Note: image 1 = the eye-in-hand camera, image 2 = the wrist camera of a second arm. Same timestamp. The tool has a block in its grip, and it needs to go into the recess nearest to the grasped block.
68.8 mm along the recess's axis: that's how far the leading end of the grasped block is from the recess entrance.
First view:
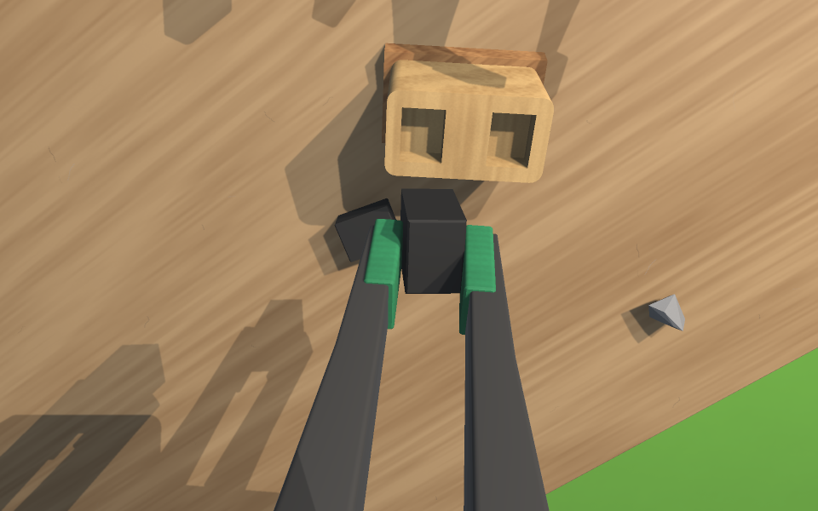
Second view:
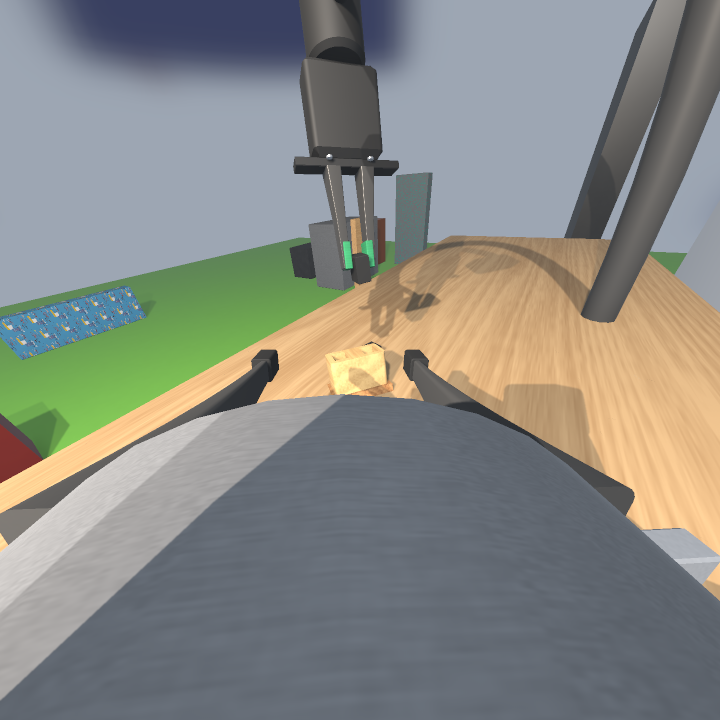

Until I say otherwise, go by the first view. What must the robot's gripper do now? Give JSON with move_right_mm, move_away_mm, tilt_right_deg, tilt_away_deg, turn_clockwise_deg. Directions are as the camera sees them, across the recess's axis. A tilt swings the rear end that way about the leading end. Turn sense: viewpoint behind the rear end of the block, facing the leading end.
{"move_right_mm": -0.6, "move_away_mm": 5.2, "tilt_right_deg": -5, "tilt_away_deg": 9, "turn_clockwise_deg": 1}
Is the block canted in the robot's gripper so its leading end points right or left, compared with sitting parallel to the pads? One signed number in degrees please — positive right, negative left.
-8
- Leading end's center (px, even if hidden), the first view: (425, 221)
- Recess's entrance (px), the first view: (422, 136)
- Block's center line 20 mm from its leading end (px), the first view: (434, 253)
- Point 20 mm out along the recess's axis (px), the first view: (422, 160)
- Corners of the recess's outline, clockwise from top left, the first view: (402, 107), (446, 109), (441, 163), (399, 161)
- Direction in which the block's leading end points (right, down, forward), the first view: [-0.07, -0.40, 0.92]
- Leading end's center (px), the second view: (361, 281)
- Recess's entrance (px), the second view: (368, 349)
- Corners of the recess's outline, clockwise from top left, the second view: (358, 348), (371, 345), (378, 350), (364, 353)
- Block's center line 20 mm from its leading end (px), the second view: (358, 258)
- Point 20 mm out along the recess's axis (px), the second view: (366, 330)
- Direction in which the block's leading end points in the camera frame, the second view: [0.14, 0.84, 0.53]
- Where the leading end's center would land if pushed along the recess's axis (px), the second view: (370, 350)
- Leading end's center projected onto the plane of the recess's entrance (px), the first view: (423, 122)
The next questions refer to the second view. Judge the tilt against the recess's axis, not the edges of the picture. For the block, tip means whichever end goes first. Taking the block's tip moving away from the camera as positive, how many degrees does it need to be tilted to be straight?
-11°
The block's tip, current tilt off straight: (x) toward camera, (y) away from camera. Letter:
y
